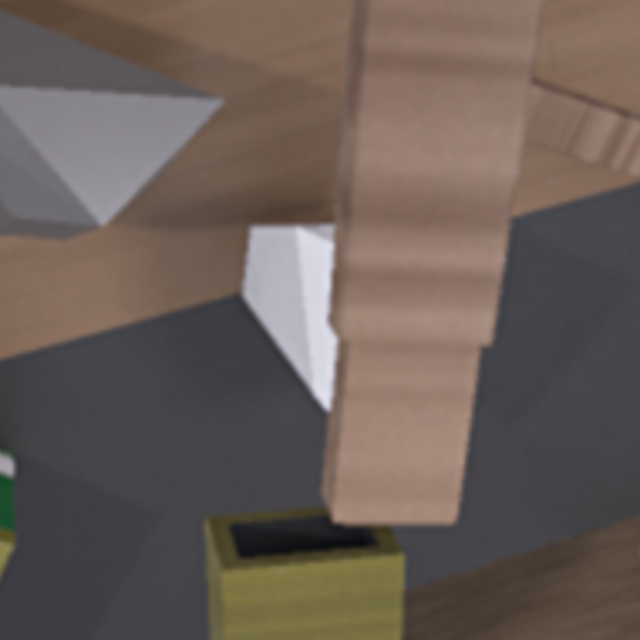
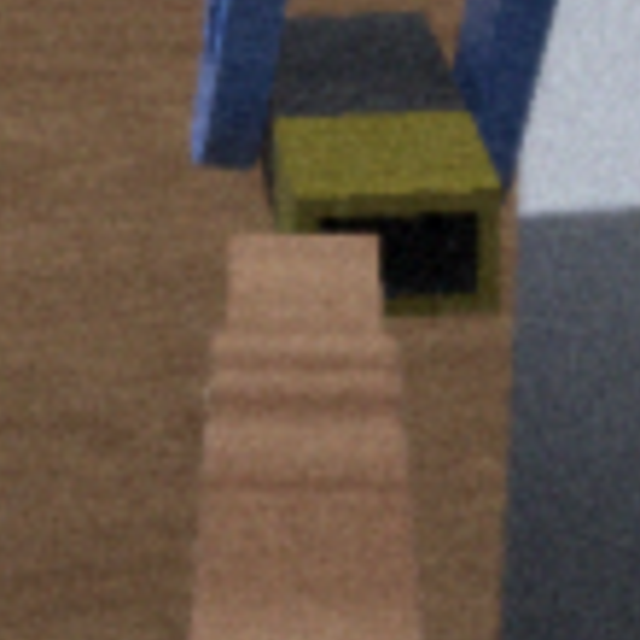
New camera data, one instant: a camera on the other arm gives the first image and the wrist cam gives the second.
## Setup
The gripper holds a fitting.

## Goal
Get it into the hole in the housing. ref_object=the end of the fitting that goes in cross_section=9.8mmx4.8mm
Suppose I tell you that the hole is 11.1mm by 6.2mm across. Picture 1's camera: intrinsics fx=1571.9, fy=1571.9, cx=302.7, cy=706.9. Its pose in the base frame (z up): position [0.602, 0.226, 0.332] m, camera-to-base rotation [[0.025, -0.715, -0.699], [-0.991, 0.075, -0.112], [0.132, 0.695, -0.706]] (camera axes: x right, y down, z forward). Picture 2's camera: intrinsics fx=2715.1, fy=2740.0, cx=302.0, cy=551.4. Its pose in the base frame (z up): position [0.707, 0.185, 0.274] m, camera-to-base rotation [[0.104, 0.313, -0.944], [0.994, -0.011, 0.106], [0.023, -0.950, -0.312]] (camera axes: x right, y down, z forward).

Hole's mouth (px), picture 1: x=303, y=535
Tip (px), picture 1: x=387, y=512
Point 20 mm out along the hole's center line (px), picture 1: x=303, y=284
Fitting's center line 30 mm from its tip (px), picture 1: x=435, y=107
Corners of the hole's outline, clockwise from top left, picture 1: x=226, y=523, x=363, y=511, x=381, y=547, x=238, y=559
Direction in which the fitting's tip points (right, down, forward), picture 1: [-0.08, 0.87, 0.49]
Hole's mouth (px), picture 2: x=398, y=256
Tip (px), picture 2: x=303, y=265
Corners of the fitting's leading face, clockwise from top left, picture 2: x=234, y=233, x=372, y=235, x=370, y=296, x=234, y=294
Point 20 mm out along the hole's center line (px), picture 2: x=439, y=382
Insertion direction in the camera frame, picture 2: [-0.10, -0.48, 0.87]
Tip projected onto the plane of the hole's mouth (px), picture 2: x=300, y=256
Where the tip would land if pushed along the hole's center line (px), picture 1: x=387, y=529

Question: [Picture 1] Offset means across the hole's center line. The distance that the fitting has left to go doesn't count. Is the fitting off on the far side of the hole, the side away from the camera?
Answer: Yes

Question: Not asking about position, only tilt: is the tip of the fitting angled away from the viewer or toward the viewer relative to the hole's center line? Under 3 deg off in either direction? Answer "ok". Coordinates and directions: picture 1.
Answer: Toward

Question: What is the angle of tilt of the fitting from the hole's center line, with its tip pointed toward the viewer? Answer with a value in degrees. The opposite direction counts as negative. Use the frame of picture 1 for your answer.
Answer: 5

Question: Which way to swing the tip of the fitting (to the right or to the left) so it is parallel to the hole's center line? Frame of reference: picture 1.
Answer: Right

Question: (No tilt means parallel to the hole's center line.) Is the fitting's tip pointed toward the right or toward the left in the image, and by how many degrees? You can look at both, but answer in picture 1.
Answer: Toward the left, 5°
